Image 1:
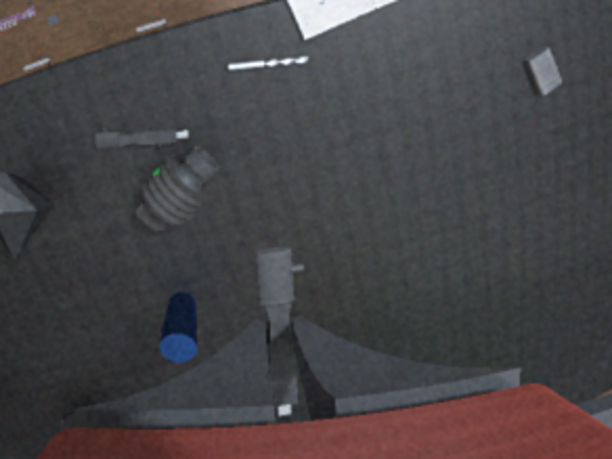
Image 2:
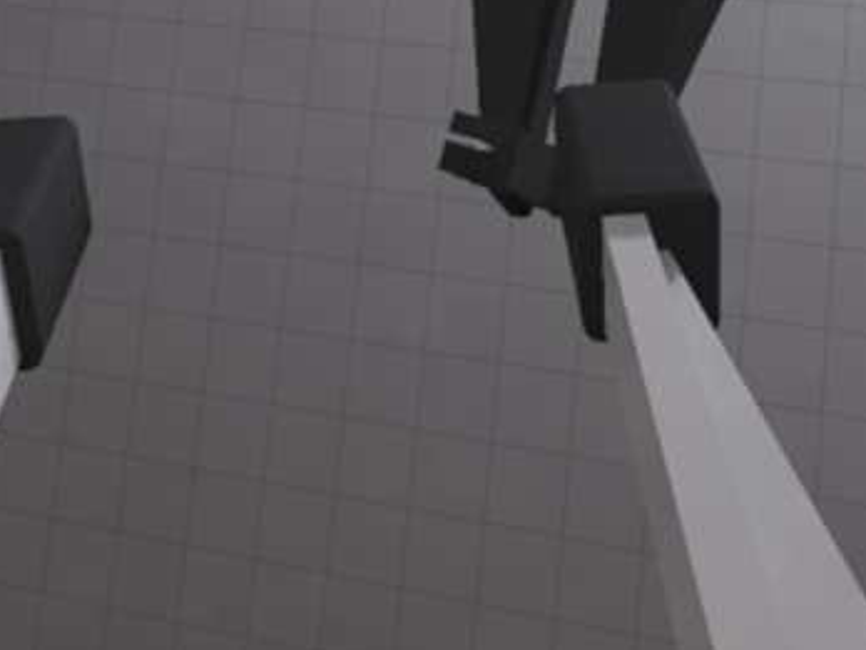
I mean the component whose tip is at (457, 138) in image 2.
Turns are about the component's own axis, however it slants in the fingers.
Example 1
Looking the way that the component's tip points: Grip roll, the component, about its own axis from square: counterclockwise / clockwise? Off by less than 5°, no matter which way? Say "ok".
counterclockwise

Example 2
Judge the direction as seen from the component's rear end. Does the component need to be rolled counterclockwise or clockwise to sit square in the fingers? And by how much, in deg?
clockwise, 10°

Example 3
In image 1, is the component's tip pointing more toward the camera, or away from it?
away

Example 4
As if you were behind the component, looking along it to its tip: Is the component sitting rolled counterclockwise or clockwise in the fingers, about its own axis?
counterclockwise

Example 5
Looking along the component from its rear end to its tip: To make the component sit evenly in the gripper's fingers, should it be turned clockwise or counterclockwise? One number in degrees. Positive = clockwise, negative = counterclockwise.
10
